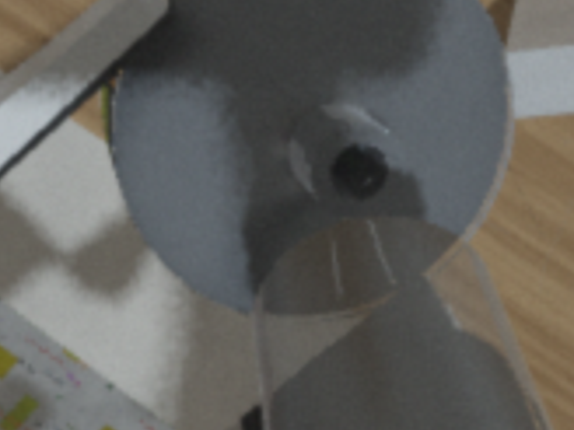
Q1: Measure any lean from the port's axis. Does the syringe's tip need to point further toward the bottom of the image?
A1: Yes
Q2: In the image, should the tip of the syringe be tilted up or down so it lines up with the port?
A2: down
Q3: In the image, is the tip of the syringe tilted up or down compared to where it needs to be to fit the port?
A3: up
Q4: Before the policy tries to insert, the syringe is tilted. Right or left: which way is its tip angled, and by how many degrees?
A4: Right, 4 degrees
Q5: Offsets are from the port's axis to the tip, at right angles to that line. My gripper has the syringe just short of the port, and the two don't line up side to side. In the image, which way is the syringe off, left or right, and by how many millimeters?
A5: Left, 4 mm
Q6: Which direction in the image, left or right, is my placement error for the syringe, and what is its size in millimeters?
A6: Left, 4 mm
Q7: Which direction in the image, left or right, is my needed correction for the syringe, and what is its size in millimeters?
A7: Right, 4 mm
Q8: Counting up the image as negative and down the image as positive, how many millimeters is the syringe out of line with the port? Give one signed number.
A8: +4 mm
